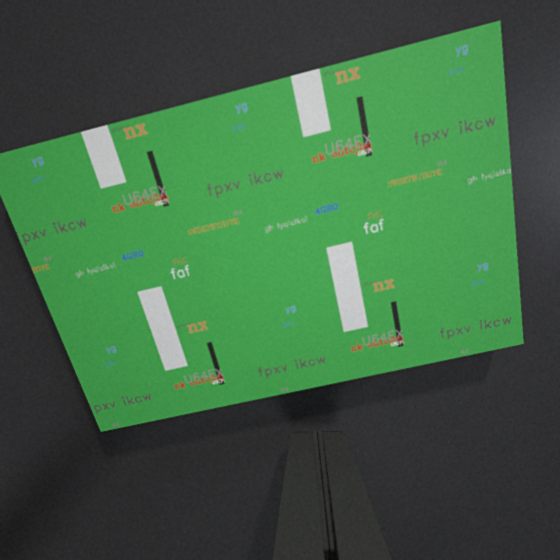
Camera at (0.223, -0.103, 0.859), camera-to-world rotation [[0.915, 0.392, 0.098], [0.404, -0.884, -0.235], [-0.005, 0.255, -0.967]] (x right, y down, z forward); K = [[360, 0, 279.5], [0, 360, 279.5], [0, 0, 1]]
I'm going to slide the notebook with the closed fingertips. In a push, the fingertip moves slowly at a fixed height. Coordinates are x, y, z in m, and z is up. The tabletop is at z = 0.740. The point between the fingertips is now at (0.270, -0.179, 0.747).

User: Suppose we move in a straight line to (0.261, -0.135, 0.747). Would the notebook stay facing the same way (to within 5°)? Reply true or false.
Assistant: false

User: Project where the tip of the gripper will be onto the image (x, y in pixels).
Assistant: (348, 324)

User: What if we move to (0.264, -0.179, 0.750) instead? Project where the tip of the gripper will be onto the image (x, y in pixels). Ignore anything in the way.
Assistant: (302, 438)
